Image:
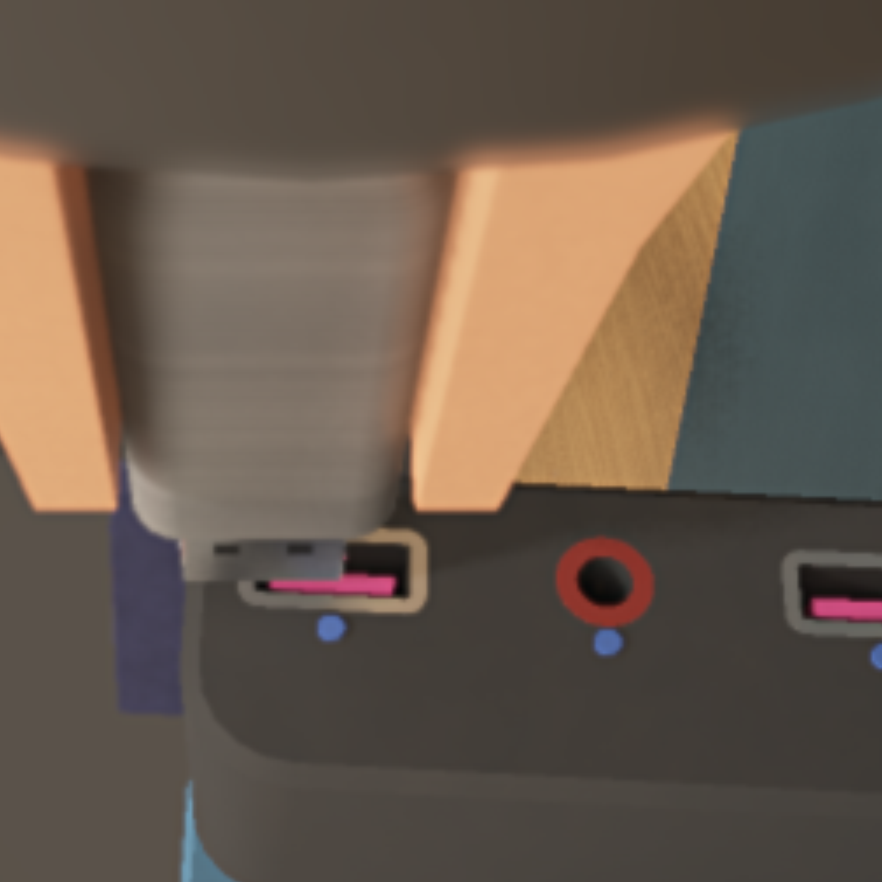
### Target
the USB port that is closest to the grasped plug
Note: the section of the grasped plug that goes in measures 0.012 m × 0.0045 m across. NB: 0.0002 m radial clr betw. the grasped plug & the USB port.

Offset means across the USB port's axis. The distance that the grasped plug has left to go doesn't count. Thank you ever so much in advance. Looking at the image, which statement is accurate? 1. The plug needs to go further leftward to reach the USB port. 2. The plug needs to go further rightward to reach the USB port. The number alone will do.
2
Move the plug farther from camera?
Yes
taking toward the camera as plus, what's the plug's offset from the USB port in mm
+1 mm
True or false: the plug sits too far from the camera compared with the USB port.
False
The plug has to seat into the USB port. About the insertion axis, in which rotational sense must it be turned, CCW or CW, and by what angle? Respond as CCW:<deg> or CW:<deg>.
CW:3
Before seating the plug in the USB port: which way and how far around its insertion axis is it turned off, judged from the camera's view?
counterclockwise 3°
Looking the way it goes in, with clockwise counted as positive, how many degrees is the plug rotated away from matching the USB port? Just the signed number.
-3
